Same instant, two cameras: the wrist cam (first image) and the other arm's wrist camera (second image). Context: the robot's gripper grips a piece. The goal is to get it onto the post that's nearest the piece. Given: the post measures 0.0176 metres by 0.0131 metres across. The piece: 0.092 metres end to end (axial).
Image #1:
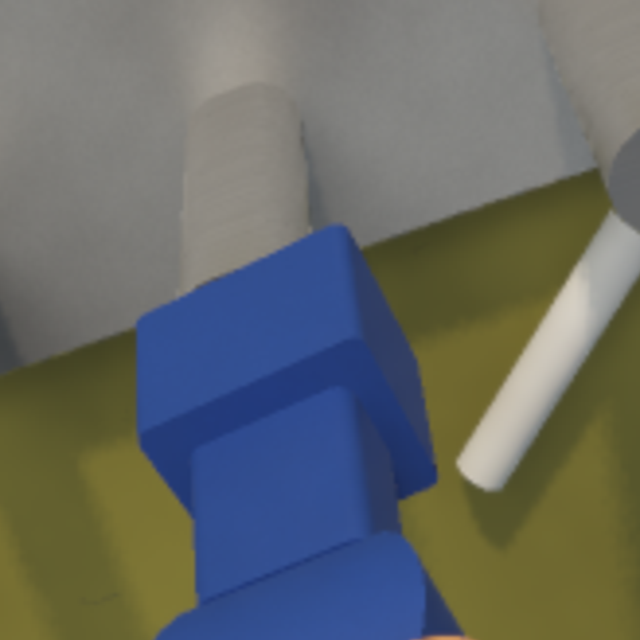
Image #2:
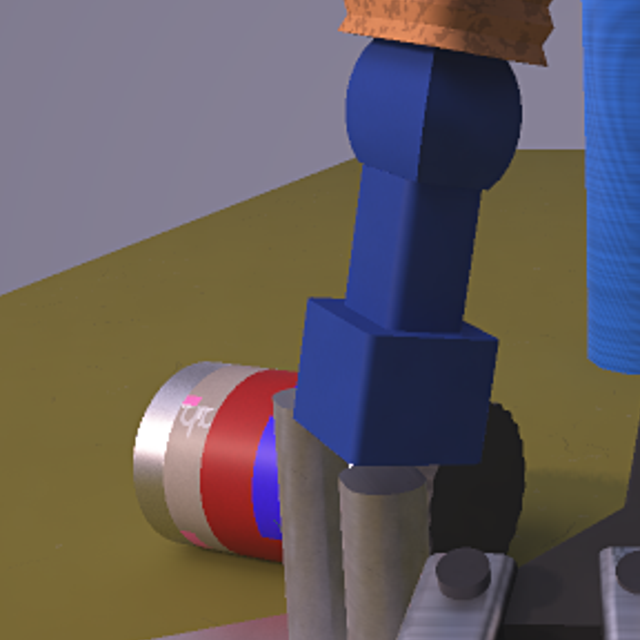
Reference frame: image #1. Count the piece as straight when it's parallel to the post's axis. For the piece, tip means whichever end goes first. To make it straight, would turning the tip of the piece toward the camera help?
No

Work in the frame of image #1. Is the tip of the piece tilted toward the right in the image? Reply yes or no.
no

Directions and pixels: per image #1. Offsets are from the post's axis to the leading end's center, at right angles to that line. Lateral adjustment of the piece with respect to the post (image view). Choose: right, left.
Left

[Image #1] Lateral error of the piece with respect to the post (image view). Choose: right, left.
Right

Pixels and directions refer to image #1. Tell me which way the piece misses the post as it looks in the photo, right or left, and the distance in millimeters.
Right, 3.8 millimeters

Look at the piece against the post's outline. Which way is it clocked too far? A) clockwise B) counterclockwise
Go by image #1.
B

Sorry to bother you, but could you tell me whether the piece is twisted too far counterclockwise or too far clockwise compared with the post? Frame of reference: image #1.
Counterclockwise

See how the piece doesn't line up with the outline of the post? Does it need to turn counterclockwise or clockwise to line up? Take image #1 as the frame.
clockwise
